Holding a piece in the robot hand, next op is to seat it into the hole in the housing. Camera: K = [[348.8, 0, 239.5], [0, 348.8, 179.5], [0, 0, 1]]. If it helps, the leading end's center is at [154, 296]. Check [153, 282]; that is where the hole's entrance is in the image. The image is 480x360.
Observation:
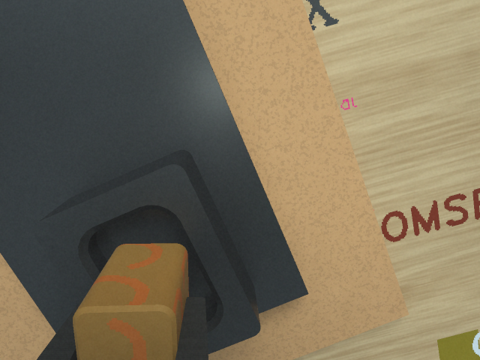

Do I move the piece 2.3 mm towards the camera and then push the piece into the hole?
No. Roll the piece 24° counterclockwise, as seen from its back end. Then make that move, and slide it straight in.

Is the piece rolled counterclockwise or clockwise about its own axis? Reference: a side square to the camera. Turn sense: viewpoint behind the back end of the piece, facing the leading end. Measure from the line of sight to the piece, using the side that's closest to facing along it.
counterclockwise
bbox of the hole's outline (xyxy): [76, 204, 224, 352]
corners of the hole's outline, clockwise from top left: [76, 241], [163, 204], [224, 320], [144, 352]
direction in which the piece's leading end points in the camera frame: [-0.06, -0.25, 0.97]
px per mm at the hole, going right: 4.8
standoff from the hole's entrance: 1.4 mm
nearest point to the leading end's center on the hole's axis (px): [152, 286]
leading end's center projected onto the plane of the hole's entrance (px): [155, 292]
